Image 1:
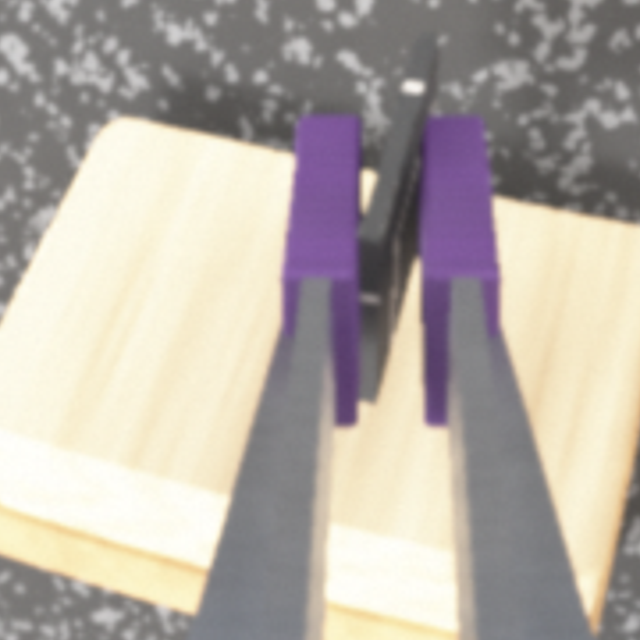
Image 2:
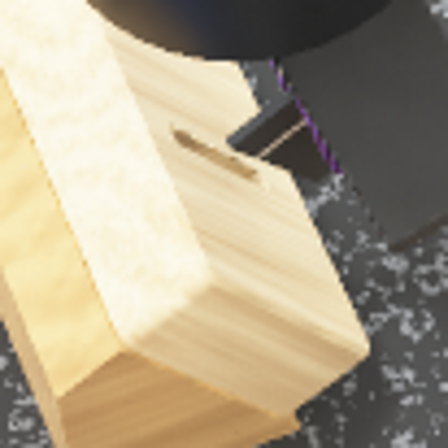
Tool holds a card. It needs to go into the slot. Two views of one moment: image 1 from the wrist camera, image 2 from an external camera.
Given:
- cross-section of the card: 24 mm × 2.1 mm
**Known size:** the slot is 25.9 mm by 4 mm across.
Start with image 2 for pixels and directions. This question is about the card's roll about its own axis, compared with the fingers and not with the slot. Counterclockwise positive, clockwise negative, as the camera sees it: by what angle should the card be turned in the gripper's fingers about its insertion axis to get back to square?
14°
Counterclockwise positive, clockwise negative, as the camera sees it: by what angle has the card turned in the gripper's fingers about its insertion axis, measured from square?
-14°
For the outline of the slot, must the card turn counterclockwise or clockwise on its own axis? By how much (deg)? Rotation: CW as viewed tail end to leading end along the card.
2° clockwise
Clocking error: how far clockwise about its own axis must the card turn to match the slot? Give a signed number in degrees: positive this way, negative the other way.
2
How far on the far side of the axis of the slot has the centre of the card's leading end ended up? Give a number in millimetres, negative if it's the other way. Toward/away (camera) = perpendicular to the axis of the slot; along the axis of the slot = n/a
-1.8
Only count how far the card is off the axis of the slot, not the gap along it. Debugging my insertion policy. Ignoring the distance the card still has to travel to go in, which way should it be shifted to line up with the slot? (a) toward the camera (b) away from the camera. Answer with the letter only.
b
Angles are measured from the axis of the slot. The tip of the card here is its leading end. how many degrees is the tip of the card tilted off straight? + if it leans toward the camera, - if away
-4°
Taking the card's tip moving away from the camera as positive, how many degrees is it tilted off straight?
4°
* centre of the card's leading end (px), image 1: (393, 307)
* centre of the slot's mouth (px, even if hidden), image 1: (339, 345)
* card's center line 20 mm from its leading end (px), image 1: (397, 204)
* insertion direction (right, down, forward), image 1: [0.00, 0.73, 0.68]
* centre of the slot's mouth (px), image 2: (219, 157)
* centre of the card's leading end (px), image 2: (271, 161)
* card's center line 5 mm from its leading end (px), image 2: (293, 144)
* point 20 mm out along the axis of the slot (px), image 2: (310, 86)
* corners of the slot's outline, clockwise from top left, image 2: (168, 124), (259, 171), (267, 189), (177, 143)
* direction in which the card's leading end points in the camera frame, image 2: [-0.76, 0.56, 0.33]
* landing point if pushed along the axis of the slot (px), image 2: (237, 187)
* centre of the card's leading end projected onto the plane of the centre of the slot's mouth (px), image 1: (393, 343)
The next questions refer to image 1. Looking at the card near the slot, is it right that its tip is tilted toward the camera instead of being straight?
No
